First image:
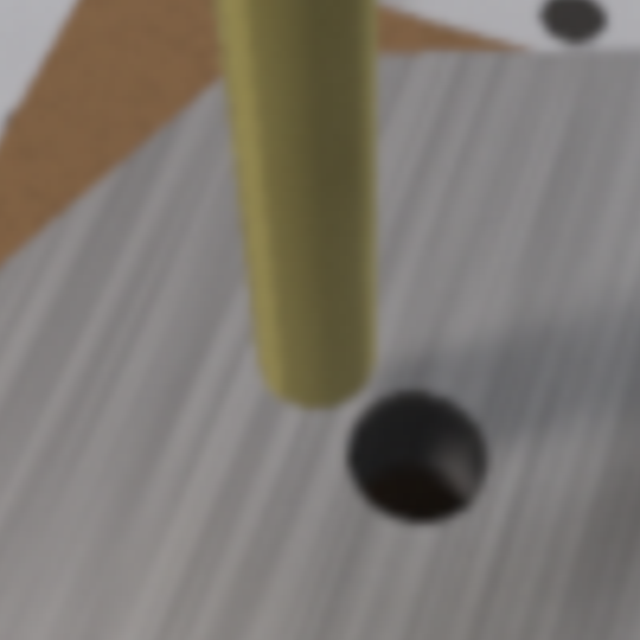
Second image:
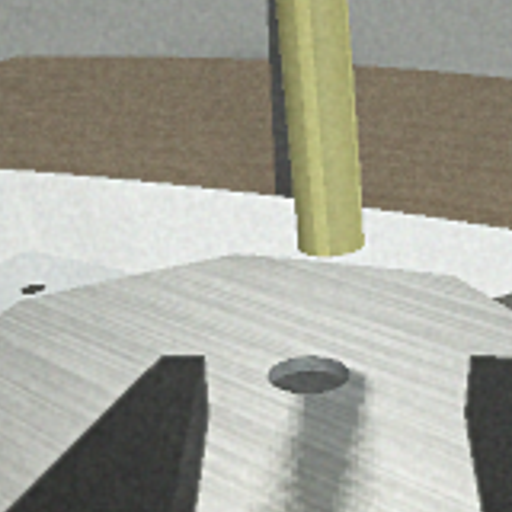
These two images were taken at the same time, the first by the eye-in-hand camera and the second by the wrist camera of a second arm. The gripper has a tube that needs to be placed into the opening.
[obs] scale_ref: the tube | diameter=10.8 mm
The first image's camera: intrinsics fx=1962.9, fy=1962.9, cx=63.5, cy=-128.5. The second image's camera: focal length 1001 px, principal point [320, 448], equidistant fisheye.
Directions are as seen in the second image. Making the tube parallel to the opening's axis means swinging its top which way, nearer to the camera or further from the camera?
Nearer
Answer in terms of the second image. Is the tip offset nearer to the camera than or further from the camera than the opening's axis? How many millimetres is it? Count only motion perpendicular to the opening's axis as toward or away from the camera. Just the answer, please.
8.5 mm further
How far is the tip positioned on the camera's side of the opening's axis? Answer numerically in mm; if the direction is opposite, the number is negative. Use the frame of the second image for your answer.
-8.5
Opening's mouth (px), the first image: [416, 455]
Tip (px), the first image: [315, 352]
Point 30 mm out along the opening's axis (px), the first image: [428, 303]
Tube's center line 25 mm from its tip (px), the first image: [308, 223]
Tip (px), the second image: [331, 246]
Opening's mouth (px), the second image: [308, 374]
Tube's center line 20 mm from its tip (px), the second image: [322, 126]
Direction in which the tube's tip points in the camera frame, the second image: [0.08, 0.87, 0.49]
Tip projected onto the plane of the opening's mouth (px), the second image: [333, 350]
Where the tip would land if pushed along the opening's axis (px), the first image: [316, 444]
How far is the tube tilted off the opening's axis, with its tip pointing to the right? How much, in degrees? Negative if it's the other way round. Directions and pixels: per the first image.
1
